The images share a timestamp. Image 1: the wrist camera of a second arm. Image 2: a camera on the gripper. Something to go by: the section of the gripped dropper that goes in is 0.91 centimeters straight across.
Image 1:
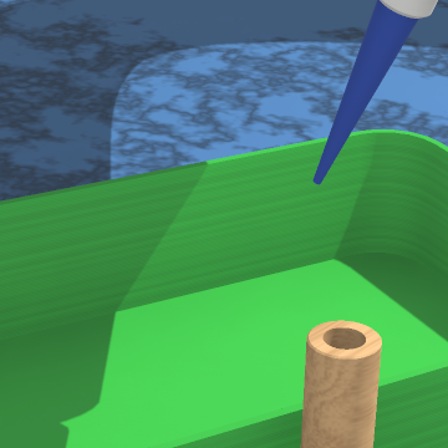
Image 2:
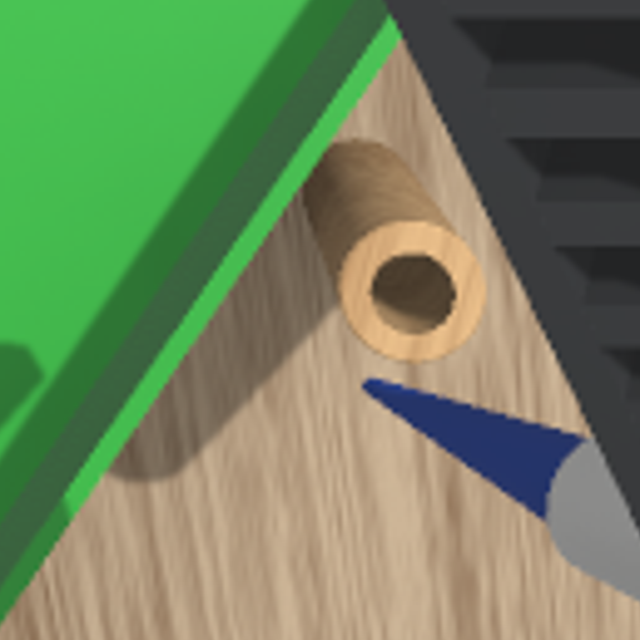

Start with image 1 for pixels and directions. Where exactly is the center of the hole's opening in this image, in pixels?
(344, 338)
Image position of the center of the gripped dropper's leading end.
(316, 181)
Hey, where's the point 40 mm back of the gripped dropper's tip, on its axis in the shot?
(393, 19)
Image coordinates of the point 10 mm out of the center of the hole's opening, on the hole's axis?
(347, 298)
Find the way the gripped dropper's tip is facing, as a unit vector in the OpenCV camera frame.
[-0.38, 0.72, 0.58]
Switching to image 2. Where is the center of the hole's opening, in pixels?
(413, 293)
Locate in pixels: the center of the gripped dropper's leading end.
(371, 386)
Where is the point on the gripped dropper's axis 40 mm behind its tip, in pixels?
(583, 487)
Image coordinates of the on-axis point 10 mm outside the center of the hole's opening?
(423, 311)
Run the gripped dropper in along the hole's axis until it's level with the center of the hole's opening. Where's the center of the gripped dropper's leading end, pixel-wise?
(343, 308)
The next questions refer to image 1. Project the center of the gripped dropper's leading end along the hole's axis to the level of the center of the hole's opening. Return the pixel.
(308, 333)
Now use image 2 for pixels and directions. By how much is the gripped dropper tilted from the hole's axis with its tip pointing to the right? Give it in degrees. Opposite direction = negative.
-20.4
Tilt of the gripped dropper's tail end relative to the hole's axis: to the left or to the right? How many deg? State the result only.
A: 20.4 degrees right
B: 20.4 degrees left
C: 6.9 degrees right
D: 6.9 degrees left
A
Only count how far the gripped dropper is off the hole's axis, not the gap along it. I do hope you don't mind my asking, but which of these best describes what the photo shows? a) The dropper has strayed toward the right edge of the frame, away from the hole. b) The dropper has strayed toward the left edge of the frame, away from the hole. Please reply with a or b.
b
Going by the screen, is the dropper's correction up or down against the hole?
The correction is up on the screen.
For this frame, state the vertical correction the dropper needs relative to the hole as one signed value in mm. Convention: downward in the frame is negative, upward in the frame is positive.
+1.2 mm
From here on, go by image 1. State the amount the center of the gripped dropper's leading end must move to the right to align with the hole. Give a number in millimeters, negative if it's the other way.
8.0
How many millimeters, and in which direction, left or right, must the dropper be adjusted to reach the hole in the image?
8.0 mm, right
